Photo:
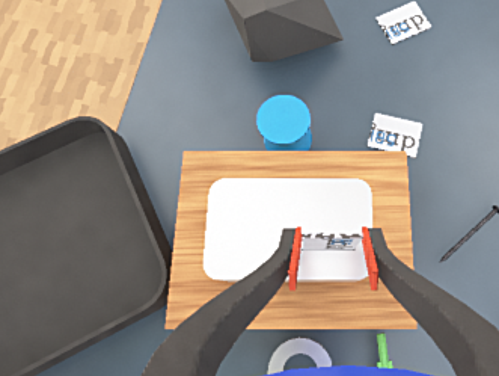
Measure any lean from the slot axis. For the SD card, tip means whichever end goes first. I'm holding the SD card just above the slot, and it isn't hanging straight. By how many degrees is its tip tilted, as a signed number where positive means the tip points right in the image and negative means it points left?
-3°
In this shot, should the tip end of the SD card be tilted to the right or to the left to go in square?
It should be tilted to the right.
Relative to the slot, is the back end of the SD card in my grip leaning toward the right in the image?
Yes
